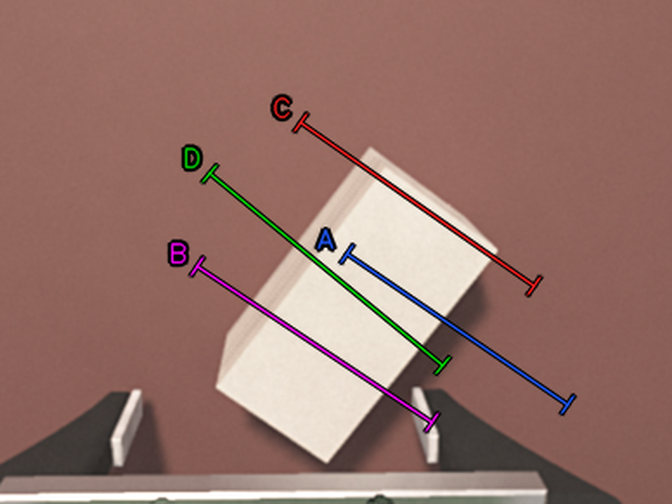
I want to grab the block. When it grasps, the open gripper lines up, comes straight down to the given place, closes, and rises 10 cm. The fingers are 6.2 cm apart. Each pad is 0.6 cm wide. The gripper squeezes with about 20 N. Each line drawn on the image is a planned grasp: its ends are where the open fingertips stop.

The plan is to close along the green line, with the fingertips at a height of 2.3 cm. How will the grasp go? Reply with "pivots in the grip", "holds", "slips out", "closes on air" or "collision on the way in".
holds
